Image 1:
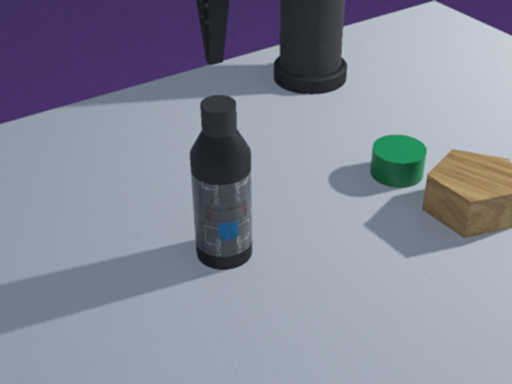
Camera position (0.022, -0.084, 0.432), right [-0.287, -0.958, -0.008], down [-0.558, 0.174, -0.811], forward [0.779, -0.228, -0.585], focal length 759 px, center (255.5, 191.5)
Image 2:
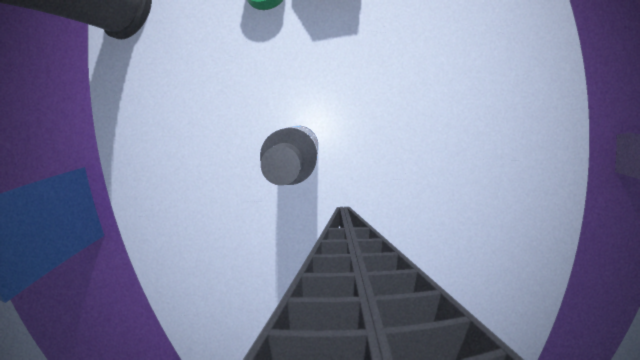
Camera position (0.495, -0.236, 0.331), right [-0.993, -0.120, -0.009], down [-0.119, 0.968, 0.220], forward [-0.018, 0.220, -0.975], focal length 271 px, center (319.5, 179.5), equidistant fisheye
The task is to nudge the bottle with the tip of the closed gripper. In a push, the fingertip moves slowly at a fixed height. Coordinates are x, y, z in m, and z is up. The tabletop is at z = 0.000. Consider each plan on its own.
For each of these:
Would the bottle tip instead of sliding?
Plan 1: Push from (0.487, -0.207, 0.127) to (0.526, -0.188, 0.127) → Yes.
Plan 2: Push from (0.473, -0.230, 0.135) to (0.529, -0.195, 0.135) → Yes.
